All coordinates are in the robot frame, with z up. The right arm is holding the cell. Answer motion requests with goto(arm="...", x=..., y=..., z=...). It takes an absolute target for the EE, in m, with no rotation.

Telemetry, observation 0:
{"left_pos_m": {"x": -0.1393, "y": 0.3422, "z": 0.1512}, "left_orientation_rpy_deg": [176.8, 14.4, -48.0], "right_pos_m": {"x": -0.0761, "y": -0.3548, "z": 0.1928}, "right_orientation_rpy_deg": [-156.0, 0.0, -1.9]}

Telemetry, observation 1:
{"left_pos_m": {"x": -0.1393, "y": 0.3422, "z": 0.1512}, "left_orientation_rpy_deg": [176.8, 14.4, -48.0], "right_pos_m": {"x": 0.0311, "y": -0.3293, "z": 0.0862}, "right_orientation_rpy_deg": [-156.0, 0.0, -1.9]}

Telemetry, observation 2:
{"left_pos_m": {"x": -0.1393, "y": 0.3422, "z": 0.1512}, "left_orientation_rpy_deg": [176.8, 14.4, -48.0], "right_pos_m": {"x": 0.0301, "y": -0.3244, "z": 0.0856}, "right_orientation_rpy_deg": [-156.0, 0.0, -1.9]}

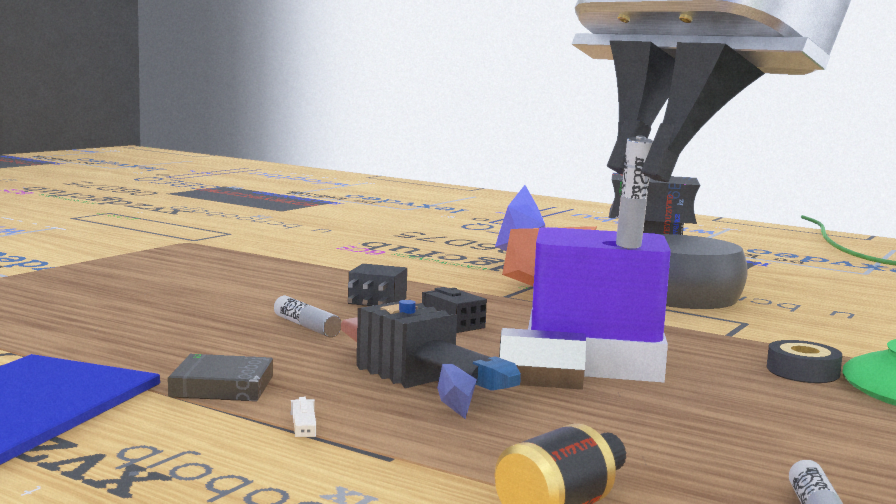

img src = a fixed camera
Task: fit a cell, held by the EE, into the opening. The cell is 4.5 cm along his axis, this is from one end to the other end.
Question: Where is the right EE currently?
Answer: {"x": 0.0301, "y": -0.3244, "z": 0.0856}

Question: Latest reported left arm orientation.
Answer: [176.8, 14.4, -48.0]

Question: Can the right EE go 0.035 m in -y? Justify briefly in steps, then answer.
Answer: Now at {"x": 0.0301, "y": -0.3244, "z": 0.0856}
Move by {"x": 0.0000, "y": -0.0350, "z": 0.0000}
x: 0.0301 + 0.0000 = 0.0301
y: -0.3244 - 0.0350 = -0.3594
z: 0.0856 + 0.0000 = 0.0856
=> goto(arm="right", x=0.0301, y=-0.3594, z=0.0856)
